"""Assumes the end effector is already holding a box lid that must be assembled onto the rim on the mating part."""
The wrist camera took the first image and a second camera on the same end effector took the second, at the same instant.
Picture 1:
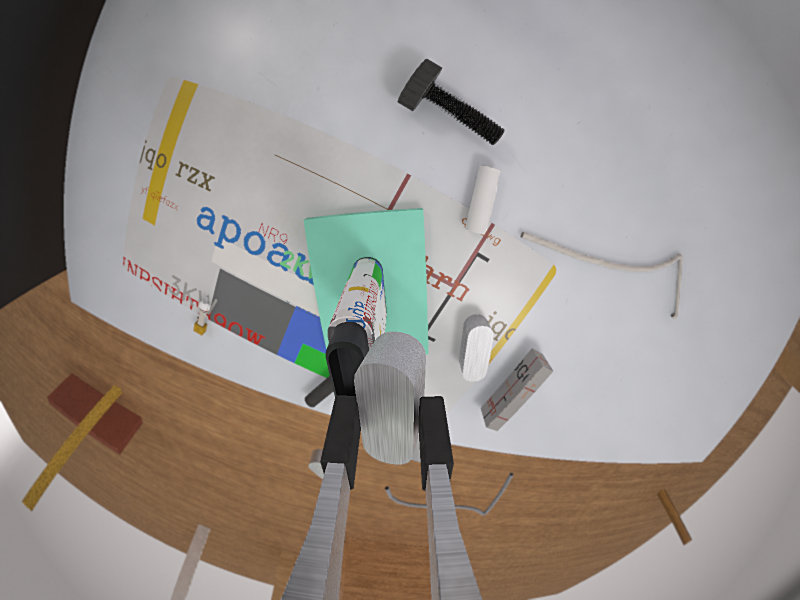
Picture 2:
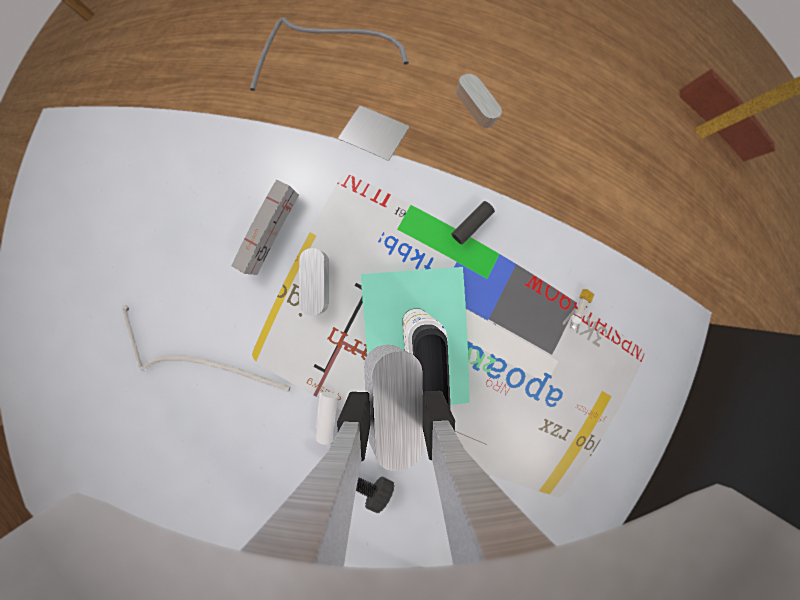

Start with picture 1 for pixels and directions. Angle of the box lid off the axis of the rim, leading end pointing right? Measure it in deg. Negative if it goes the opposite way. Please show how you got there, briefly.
Leading end at (399, 387)
20 mm back along its center line: (386, 419)
If it were straight, that would be at (399, 419)
The difference has a component of 12.7 px left
At about 2.52 px/mm, that's 12.7 / 2.52 = 5.0 mm
Its back end leans asin(5.0 / 20) = 14° that way, so its leading end points right
Answer: 14
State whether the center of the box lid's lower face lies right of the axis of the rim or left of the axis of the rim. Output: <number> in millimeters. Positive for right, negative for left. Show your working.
Leading end at (399, 387), rim at (350, 387)
Gap along the axis ≈ 9.7 mm
Pushed straight on, it lands at (399, 374)
Its miss has a component of 47.8 px right
Scale that way ≈ 2.09 px/mm
Offset = 47.8 / 2.09 = 22.9 mm
Answer: 22.9
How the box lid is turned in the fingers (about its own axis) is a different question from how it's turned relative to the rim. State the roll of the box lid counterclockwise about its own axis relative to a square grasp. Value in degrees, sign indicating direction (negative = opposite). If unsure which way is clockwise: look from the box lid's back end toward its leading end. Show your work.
Across its leading end, its midline runs from (375, 383) to (424, 391)
Square in the fingers, that would run from (375, 382) to (424, 391)
So it's rolled about 1° counterclockwise
Answer: 1
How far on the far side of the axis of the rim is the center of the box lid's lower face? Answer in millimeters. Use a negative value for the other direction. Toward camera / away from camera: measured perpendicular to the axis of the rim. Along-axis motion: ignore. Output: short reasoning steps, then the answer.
Picture 1: leading end at (399, 387), rim at (350, 387)
Picture 2: leading end at (387, 400), rim at (432, 377)
Let g be the gap along the axis, d the offset away from picture 1's camera, and s the offset to the right in picture 1
s ≈ 22.8 mm
In picture 1 it looks -4.4 mm out along the axis: 0.66 g + 0.75 d - 0.08 s = -4.4
In picture 2 it looks 2.1 mm out along the axis: 0.3 g - 0.83 d - 0.47 s = 2.1
Solving: g = 9.7 mm, d = -11.9 mm
Answer: -11.9
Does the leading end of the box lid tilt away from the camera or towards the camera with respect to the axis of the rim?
towards
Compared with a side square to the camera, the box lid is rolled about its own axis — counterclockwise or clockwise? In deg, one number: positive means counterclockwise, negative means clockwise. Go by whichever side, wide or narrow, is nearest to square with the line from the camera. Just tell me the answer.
17
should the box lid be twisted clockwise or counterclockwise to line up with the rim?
counterclockwise
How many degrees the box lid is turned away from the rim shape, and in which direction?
3° clockwise
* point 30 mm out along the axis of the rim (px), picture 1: (341, 433)
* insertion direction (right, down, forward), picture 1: [0.00, -0.42, 0.91]
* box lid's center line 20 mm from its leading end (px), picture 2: (398, 414)
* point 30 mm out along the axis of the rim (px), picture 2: (440, 396)
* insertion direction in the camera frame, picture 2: [-0.02, -0.04, 1.00]
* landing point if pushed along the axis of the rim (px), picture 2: (387, 394)
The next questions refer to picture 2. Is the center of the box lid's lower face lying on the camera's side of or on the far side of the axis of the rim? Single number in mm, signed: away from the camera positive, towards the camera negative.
5.4
